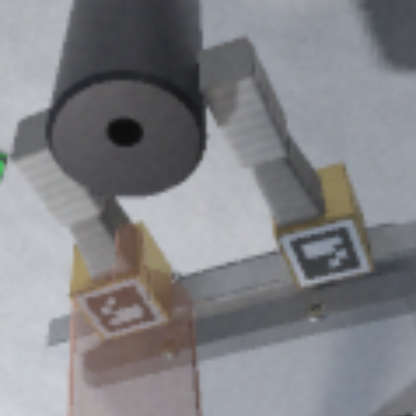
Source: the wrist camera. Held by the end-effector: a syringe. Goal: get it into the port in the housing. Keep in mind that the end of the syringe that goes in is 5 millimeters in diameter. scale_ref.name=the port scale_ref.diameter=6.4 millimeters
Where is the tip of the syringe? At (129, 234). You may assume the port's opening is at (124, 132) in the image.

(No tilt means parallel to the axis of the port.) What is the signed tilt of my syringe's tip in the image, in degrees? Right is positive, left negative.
-4°

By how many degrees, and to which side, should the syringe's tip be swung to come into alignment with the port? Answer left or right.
4 degrees, right

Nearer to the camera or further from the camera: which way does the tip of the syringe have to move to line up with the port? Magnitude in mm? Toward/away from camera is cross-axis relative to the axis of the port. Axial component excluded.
Nearer, 0.1 mm

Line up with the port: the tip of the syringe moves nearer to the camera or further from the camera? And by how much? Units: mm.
Nearer, 0.1 mm

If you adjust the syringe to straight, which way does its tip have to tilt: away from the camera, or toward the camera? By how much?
Toward the camera, 2 degrees

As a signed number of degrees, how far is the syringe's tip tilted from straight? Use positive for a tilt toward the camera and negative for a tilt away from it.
-2°

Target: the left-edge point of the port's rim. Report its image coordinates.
(105, 131)

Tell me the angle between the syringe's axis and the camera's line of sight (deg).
38°

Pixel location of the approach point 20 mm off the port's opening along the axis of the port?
(118, 202)

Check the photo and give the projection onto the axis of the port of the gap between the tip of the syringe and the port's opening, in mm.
27.4 mm

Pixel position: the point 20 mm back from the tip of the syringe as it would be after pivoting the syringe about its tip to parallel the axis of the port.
(122, 331)

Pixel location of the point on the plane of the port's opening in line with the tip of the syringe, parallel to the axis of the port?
(136, 133)
